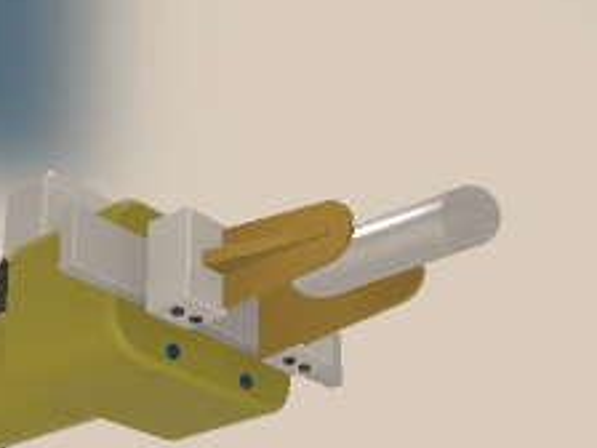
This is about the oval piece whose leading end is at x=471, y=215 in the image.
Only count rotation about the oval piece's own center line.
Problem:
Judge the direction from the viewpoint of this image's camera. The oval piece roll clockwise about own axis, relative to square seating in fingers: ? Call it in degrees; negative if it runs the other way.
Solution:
-29
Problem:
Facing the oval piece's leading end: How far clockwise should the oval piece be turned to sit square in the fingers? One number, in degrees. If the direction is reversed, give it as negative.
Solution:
29
